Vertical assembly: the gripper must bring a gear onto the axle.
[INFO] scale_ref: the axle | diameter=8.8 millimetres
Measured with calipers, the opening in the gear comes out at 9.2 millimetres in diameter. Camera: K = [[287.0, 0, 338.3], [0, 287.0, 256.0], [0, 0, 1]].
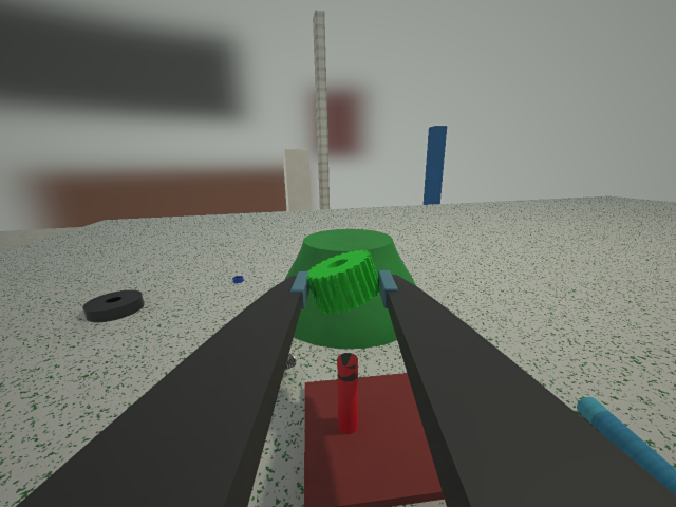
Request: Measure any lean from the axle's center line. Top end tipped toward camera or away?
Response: away

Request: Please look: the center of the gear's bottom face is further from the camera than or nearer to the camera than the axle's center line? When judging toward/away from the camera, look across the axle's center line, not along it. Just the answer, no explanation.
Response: further

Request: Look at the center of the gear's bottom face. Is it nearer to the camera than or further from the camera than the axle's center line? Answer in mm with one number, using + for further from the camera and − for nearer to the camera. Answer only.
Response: +14.8

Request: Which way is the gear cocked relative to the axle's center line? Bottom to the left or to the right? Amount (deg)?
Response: right, 18 deg

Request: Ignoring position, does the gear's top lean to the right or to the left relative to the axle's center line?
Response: left
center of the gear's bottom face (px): [349, 296]
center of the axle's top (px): [347, 359]
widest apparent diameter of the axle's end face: 21 px
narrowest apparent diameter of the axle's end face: 14 px
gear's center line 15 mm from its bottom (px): [338, 265]
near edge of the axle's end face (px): [347, 366]
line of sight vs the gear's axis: 68 deg
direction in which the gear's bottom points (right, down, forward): [0.33, 0.91, 0.24]
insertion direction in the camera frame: [0.02, 0.95, 0.31]
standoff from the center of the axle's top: 21.9 mm
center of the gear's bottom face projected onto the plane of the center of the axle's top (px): [349, 338]
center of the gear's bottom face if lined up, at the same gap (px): [347, 312]
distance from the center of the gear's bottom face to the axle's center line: 14.8 mm
